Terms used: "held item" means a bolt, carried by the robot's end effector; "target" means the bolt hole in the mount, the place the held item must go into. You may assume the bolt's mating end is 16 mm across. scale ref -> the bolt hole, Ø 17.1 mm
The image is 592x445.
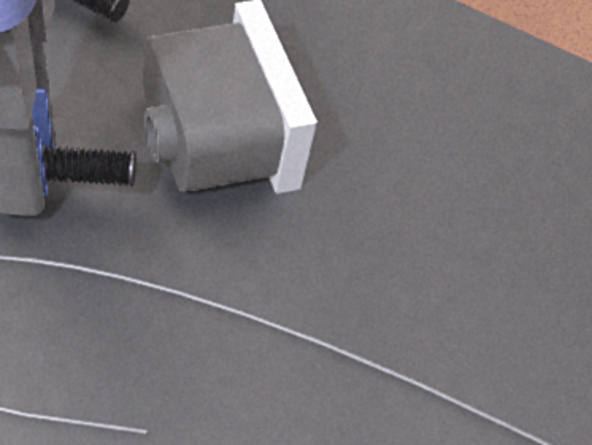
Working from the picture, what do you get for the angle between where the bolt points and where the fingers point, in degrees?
90
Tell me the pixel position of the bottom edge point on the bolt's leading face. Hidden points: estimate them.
(133, 186)
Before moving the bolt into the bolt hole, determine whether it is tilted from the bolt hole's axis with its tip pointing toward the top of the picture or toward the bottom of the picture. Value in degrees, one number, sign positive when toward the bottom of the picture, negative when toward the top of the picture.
14
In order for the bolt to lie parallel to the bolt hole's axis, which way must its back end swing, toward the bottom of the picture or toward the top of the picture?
Down
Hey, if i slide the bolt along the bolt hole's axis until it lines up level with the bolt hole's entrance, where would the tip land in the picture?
(161, 164)
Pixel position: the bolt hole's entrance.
(151, 135)
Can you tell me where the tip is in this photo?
(134, 169)
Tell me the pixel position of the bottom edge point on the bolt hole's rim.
(154, 154)
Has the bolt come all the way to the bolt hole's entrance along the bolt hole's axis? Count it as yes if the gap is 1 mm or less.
No
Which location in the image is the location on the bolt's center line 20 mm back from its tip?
(88, 166)
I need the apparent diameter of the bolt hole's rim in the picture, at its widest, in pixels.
39
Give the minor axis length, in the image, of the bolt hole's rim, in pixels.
8
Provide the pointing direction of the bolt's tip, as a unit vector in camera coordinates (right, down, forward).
[0.99, 0.07, -0.11]
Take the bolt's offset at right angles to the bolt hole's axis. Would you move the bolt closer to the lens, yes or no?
No
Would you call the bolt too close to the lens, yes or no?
Yes
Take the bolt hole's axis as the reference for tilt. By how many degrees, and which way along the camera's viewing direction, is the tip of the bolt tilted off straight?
17° toward the camera
